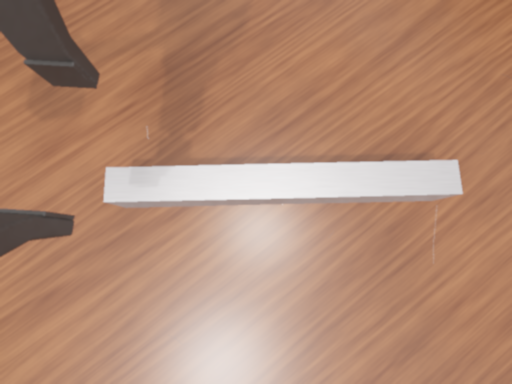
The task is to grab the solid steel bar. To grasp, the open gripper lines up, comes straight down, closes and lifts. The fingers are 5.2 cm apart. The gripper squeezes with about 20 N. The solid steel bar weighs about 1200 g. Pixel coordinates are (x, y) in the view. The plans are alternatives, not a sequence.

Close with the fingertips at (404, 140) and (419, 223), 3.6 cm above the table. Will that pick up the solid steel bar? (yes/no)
no

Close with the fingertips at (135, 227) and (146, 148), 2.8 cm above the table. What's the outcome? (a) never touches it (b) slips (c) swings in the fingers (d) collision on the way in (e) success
c

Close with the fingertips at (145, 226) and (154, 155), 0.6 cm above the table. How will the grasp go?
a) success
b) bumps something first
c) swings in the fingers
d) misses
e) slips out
c

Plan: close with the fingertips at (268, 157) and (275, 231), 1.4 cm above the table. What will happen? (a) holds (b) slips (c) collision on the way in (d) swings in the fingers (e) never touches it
a

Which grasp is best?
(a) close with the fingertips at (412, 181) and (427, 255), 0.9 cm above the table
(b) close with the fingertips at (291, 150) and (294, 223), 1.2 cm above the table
(b)

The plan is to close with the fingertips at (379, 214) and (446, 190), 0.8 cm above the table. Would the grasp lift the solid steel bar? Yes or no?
No

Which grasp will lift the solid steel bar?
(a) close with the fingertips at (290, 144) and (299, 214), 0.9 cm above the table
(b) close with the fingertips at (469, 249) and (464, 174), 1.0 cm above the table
(a)
